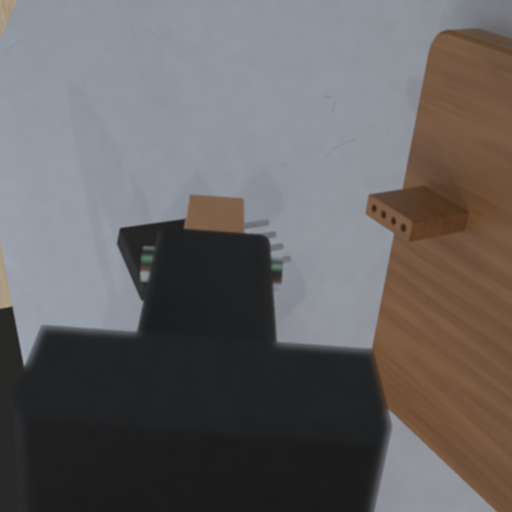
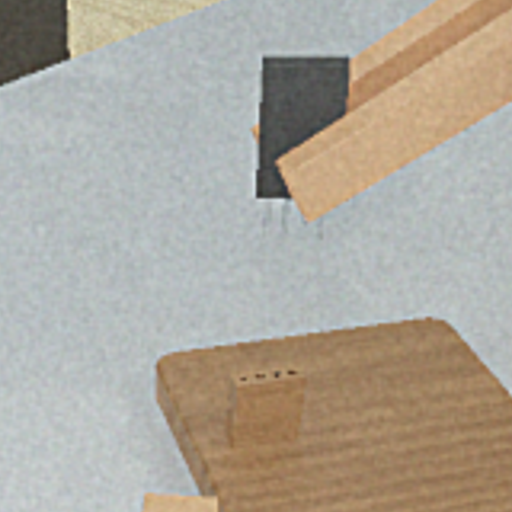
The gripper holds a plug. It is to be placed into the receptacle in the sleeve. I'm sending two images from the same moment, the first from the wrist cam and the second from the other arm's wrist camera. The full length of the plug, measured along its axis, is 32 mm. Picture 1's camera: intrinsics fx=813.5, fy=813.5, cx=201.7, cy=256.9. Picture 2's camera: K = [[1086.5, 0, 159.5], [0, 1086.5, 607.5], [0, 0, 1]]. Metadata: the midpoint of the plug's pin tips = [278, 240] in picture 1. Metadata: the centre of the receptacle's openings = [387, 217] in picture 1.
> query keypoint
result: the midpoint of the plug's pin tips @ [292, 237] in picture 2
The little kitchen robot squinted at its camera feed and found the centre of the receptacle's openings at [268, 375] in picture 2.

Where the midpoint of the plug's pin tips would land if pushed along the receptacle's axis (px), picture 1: [395, 219]
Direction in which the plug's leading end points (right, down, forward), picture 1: [0.91, -0.15, 0.39]
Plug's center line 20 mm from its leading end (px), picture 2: [300, 132]
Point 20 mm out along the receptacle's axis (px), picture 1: [312, 230]
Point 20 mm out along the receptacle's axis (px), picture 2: [276, 288]

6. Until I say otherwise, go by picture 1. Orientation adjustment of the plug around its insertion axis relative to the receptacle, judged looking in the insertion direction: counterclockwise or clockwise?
counterclockwise

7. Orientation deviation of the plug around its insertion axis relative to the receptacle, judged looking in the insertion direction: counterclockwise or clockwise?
clockwise
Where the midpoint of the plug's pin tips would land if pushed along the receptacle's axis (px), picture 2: [278, 371]
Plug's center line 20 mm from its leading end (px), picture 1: [188, 254]

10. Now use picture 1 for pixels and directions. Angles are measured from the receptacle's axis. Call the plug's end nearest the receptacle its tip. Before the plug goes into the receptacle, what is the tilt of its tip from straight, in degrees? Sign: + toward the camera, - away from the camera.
+2°

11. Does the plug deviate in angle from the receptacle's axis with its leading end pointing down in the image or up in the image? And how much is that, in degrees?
1° down

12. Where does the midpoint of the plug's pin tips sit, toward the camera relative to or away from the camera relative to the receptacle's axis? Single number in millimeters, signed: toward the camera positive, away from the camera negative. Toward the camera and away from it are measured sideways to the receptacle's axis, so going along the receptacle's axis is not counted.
+2.4

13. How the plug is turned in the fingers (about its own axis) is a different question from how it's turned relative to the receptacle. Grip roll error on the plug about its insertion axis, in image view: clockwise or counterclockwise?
clockwise
